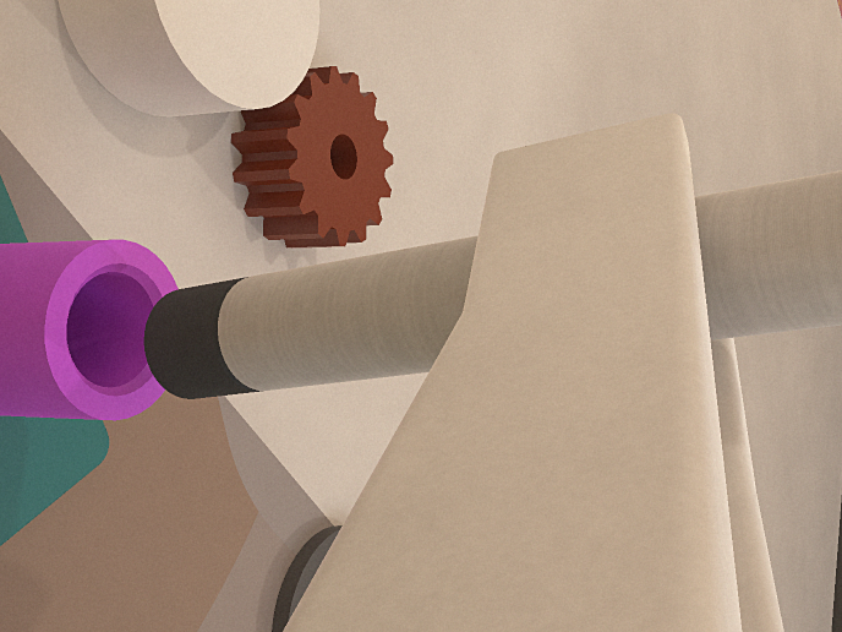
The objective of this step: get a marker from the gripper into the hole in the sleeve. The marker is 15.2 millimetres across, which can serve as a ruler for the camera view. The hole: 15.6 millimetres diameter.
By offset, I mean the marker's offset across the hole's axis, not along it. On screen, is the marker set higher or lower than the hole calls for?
lower

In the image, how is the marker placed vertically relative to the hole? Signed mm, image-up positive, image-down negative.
-2 mm

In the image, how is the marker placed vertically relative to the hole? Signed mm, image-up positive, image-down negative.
-2 mm

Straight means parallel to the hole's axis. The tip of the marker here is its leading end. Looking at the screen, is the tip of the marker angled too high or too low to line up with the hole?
Too low

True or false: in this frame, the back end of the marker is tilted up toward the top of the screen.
True

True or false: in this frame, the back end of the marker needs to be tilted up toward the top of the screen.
False

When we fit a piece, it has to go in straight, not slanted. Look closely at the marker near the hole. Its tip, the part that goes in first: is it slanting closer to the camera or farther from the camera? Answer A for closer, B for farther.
B

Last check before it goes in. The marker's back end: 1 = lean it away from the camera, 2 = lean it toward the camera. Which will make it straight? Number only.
1

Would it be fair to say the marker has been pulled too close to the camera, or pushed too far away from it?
pushed

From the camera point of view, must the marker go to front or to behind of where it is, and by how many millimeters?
To front, 5 mm

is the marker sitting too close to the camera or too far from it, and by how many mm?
too far from the camera, 5 mm
